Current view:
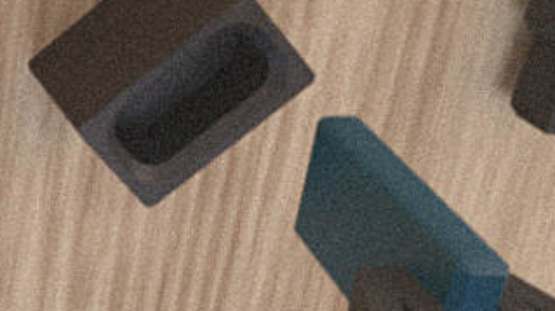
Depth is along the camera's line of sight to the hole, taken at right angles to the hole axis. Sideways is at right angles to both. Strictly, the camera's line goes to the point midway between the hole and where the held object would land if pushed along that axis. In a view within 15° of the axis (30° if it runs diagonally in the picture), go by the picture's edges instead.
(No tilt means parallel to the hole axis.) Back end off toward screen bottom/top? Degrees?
Toward screen bottom, 4.9°

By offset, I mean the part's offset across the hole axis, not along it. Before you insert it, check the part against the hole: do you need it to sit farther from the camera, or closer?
Closer

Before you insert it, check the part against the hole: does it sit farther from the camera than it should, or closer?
Farther

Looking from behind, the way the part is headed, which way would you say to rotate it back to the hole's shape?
Clockwise.
